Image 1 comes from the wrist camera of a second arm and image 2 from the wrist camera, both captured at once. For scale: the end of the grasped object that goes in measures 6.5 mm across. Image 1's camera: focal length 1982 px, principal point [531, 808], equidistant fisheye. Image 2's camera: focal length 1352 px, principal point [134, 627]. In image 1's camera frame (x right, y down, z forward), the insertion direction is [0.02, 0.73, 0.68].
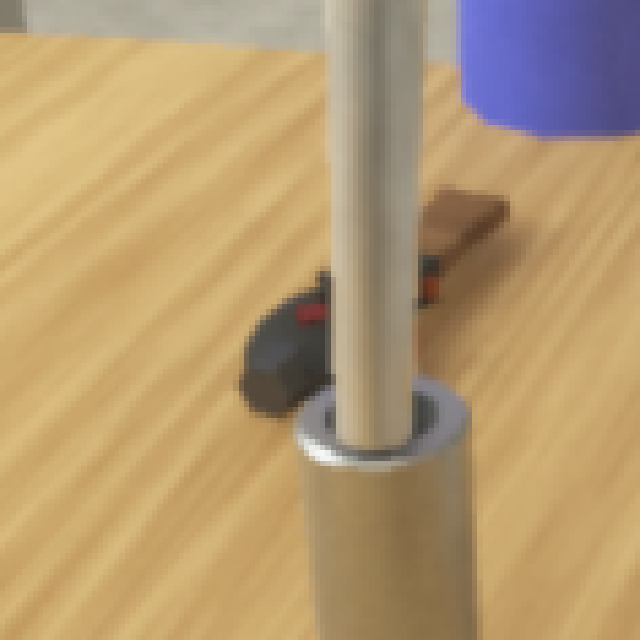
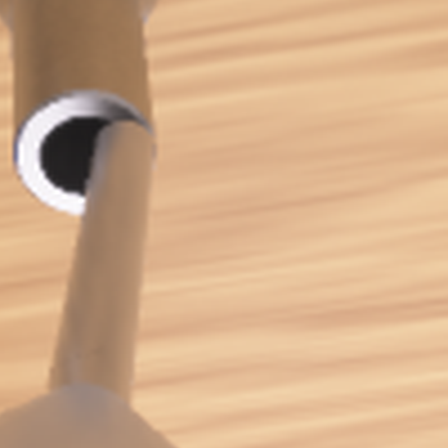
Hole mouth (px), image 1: [382, 415]
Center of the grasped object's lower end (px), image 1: [374, 433]
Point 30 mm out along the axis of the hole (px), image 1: [355, 20]
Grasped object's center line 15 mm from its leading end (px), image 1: [374, 230]
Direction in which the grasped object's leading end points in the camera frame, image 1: [-0.04, 0.82, 0.57]
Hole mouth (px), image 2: [85, 157]
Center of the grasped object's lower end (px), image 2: [125, 146]
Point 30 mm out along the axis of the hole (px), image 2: [99, 397]
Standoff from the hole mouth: 0.9 mm
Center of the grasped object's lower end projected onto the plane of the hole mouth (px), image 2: [125, 141]
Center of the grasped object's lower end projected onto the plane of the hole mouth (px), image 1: [374, 444]
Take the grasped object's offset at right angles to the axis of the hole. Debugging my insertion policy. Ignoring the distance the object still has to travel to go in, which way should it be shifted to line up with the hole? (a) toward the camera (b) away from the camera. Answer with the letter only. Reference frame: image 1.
b
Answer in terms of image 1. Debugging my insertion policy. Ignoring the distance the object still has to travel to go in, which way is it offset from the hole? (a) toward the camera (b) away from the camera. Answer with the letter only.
a
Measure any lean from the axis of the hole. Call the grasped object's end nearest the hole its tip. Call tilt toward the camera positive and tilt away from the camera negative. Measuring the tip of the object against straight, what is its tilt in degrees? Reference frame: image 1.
+7.3°
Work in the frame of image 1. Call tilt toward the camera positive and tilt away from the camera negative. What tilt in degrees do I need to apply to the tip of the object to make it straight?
-7.3°
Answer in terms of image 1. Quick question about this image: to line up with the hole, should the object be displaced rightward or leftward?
It should be displaced rightward.
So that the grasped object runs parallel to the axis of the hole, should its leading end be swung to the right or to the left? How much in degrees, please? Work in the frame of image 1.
3.9 deg right
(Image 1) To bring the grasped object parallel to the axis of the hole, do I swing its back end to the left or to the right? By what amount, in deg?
3.9 deg left
